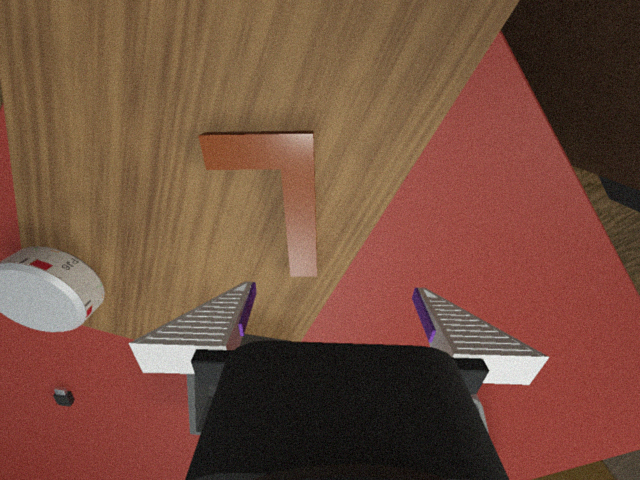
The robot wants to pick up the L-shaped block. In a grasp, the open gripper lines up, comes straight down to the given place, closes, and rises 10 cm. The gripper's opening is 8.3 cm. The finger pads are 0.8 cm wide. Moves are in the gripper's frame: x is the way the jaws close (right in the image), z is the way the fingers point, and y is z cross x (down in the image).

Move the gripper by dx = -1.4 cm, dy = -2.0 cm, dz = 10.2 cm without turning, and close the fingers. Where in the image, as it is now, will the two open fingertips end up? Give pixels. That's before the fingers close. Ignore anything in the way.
[263, 184] and [365, 187]

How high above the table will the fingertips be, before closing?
0.5 cm

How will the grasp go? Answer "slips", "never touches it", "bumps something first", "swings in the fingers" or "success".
success
